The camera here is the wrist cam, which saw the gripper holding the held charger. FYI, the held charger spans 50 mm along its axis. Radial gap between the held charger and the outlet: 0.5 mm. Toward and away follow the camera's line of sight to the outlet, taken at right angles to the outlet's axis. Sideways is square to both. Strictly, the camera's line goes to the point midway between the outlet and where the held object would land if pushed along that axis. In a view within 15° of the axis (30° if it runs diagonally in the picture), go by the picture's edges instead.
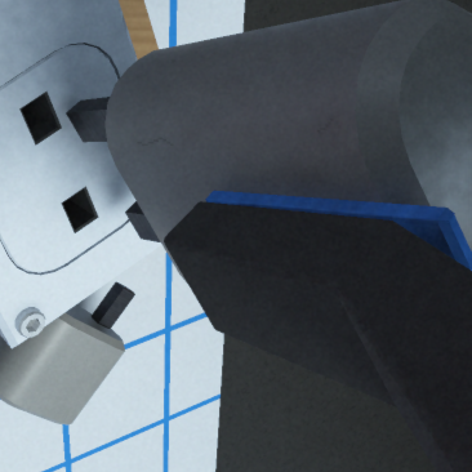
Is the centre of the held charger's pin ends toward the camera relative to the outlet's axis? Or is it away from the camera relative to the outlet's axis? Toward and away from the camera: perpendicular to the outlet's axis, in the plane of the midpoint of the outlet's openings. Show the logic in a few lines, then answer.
Tip at [109, 170], outlet at [61, 166]
Gap along the axis ≈ 3.7 mm
Pushed straight in, it lands at [95, 164]
Its miss has a component of 28.0 px away from the camera
Scale that way ≈ 4.21 px/mm
Offset = 28.0 / 4.21 = 6.7 mm
Answer: away
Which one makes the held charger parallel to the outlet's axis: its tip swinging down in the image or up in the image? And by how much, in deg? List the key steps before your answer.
Tip at [109, 170]
30 mm back along its center line: [282, 179]
If it were straight, that would be at [265, 249]
The difference has a component of 71.3 px up in the image
At about 7.82 px/mm, that's 71.3 / 7.82 = 9.1 mm
Its back end leans asin(9.1 / 30) = 18° that way, so its tip points down in the image
Answer: up, 18°
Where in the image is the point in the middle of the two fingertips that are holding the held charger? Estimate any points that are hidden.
[288, 180]
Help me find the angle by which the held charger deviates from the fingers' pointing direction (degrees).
0°
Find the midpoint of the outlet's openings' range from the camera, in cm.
11.0 cm
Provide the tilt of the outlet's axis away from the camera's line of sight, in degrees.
42°
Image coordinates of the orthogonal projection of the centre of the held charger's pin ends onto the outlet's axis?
[74, 173]
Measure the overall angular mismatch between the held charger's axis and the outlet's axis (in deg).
18°
